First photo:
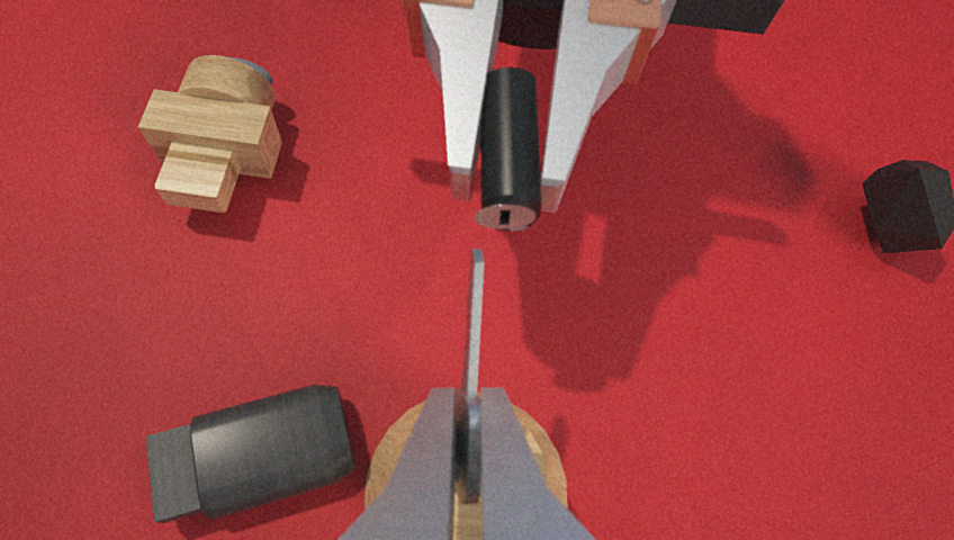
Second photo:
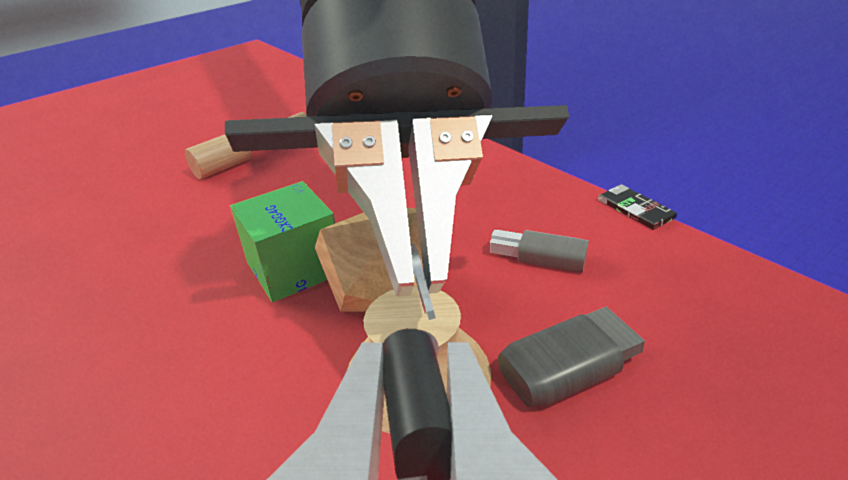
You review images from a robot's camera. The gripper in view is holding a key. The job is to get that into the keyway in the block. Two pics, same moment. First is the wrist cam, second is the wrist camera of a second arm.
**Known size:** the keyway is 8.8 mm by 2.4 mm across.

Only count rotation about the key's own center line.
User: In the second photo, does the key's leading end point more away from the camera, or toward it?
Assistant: Toward

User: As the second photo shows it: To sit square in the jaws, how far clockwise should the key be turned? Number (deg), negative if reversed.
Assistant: 11

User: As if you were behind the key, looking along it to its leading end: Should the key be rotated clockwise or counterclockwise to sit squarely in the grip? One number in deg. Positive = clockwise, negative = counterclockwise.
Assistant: -11
